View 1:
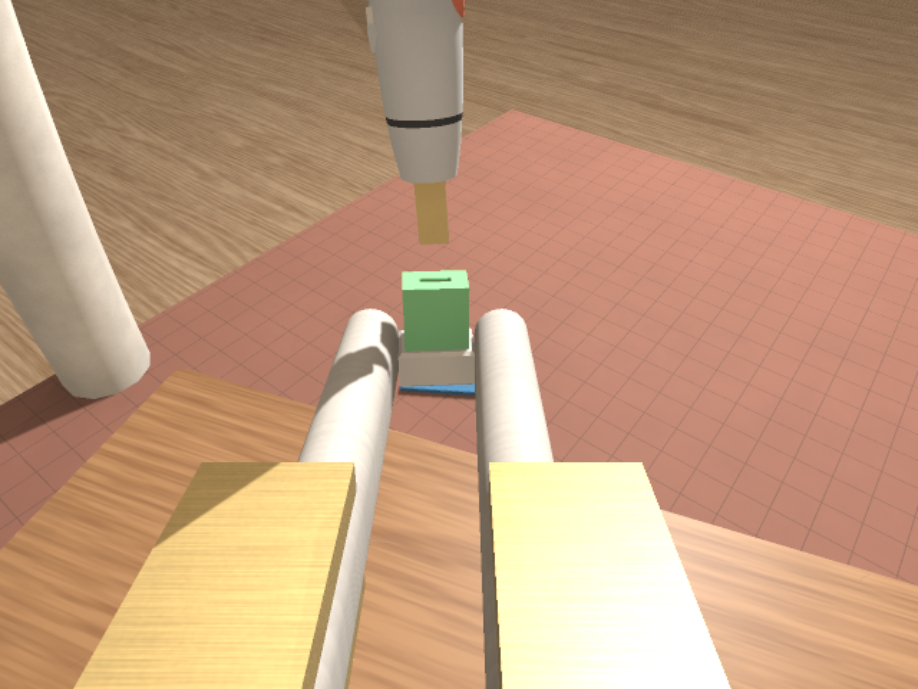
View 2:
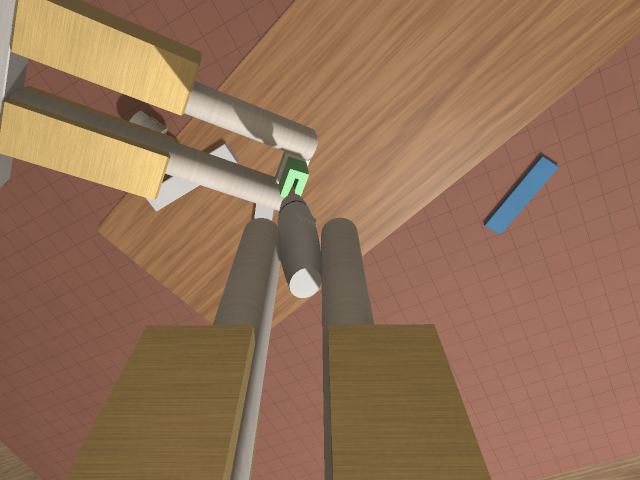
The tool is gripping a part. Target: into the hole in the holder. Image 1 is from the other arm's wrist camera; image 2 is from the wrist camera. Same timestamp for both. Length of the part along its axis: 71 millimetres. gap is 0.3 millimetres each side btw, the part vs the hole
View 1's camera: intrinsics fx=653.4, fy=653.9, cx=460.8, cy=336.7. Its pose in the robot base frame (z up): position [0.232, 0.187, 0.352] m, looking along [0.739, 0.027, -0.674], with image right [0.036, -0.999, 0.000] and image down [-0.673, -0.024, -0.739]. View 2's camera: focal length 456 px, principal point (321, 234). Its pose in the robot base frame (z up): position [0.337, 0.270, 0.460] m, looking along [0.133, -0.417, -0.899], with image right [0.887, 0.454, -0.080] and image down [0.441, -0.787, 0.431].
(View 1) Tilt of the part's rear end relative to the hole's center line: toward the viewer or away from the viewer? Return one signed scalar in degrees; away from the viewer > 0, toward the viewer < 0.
-0.5
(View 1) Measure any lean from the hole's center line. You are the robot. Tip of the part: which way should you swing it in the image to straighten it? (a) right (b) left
b
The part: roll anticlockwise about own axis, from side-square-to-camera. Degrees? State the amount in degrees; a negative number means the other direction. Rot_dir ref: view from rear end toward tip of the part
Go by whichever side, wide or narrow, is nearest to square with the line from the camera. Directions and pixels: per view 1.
-4.7
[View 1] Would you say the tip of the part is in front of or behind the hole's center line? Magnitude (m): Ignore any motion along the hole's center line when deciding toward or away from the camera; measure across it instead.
0.0027 m in front
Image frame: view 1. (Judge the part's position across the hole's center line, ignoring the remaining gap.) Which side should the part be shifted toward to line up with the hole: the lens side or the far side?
the far side
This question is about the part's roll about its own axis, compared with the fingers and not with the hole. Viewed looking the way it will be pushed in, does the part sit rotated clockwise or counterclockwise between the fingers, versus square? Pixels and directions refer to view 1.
clockwise
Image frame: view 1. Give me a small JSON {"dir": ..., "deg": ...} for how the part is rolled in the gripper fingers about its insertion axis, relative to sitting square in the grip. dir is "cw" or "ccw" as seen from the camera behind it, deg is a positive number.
{"dir": "cw", "deg": 25.6}
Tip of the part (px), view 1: (434, 243)
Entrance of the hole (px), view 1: (435, 279)
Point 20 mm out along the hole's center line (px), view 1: (433, 189)
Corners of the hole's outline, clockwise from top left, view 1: (419, 278), (450, 277), (450, 280), (419, 281)
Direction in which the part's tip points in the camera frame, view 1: [0.05, 0.86, 0.51]
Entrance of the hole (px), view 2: (294, 185)
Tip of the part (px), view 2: (290, 192)
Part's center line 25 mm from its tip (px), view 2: (294, 217)
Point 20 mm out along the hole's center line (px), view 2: (297, 205)
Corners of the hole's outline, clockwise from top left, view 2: (295, 178), (298, 179), (293, 192), (290, 191)
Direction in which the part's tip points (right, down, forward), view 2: [-0.13, -0.46, 0.88]
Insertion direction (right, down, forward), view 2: [-0.11, -0.51, 0.85]
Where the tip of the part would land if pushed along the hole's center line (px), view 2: (288, 183)
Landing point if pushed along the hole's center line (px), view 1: (435, 285)
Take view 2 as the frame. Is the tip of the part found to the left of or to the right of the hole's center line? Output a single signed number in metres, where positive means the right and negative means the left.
-0.0024
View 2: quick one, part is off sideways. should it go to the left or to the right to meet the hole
to the right
